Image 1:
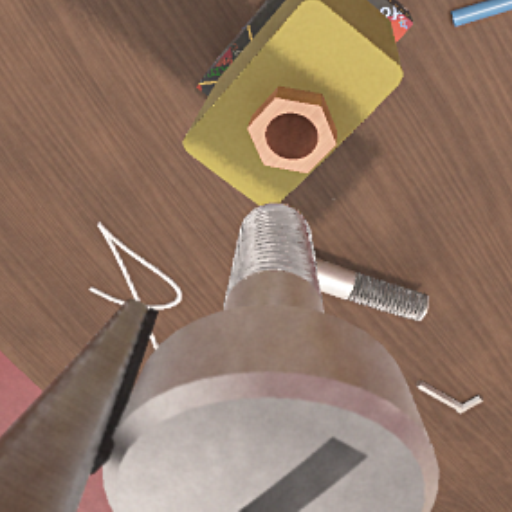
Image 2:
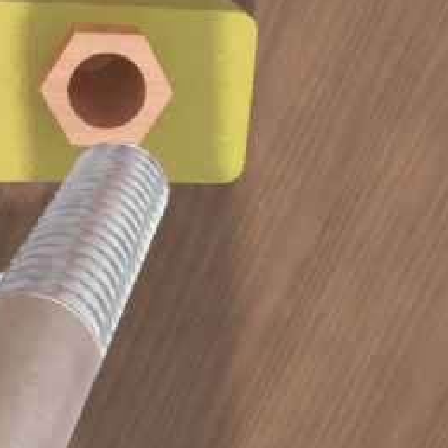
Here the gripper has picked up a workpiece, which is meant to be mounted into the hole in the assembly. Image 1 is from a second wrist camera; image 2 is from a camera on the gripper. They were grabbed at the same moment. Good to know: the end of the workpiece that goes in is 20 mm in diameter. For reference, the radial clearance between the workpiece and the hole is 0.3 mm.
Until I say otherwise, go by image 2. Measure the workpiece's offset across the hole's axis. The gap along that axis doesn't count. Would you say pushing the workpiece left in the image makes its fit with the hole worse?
Yes
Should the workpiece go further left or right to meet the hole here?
right
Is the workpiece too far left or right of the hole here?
left
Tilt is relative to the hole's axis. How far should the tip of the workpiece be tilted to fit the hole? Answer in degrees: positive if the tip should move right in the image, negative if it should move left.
-21°
